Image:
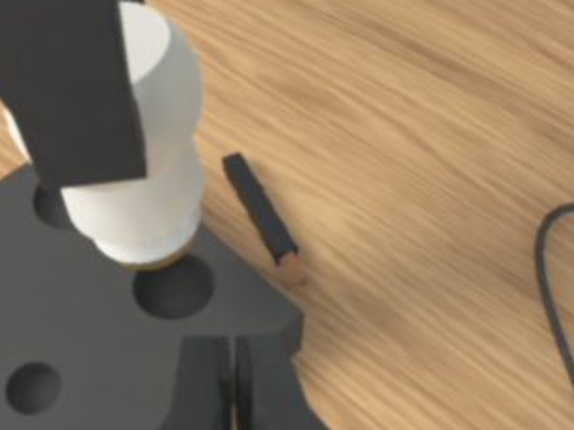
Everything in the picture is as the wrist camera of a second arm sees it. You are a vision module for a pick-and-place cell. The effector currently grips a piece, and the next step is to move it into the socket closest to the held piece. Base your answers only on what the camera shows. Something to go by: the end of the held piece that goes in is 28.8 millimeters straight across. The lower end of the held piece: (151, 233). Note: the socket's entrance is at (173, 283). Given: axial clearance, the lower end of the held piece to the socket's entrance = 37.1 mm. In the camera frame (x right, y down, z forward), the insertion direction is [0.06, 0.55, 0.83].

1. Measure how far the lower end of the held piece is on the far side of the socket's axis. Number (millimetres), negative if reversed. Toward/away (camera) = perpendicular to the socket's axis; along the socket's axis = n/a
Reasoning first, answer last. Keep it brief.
Tip at (151, 233), socket at (173, 283)
Gap along the axis ≈ 37.1 mm
Pushed straight in, it lands at (165, 297)
Its miss has a component of 11.8 px closer to the camera
Scale that way ≈ 2.29 px/mm
Offset = 11.8 / 2.29 = 5.2 mm
Final answer: -5.2
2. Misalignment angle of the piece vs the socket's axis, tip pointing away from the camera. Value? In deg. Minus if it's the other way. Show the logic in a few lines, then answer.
Tip at (151, 233)
20 mm back along its center line: (137, 193)
If it were straight, that would be at (141, 191)
The difference has a component of 0.9 px closer to the camera
At about 2.5 px/mm, that's 0.9 / 2.5 = 0.4 mm
Its back end leans asin(0.4 / 20) = 1° that way, so its tip points farther from the camera
Final answer: 1
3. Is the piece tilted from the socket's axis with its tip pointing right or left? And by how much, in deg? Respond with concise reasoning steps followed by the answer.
Tip at (151, 233)
20 mm back along its center line: (137, 193)
If it were straight, that would be at (141, 191)
The difference has a component of 4.7 px left
At about 3.43 px/mm, that's 4.7 / 3.43 = 1.4 mm
Its back end leans asin(1.4 / 20) = 4° that way, so its tip points right
Final answer: 4° right
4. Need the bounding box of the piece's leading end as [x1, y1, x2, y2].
[109, 200, 193, 269]
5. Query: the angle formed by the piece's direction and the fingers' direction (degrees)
4
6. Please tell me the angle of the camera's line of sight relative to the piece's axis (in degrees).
39
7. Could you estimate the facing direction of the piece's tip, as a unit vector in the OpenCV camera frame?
[0.13, 0.52, 0.84]
